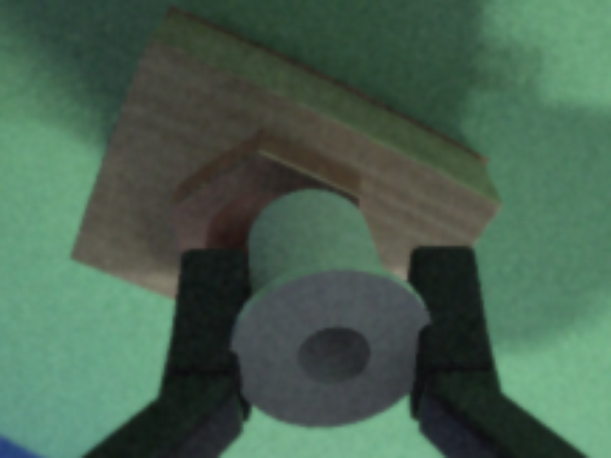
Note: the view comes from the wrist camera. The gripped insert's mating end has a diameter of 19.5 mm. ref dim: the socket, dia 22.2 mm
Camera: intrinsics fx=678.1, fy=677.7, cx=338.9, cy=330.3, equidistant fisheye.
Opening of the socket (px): (268, 249)
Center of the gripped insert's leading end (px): (309, 244)
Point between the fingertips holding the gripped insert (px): (328, 281)
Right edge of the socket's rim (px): (332, 254)
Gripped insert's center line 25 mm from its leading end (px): (330, 342)
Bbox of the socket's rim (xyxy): [204, 192, 333, 301]
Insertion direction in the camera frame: [-0.02, -0.62, 0.78]
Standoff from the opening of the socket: 6.1 mm
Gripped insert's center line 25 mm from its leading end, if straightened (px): (305, 344)
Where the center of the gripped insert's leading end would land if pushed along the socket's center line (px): (309, 225)
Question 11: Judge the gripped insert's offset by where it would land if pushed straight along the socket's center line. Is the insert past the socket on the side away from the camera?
No
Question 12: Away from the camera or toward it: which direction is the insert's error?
Toward the camera.
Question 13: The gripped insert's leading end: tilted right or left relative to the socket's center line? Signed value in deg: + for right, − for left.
-7
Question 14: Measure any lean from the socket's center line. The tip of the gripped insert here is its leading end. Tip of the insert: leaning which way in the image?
Left
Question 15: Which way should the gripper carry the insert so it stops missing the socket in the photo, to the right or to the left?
It should carry it to the left.
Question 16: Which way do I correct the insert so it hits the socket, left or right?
left
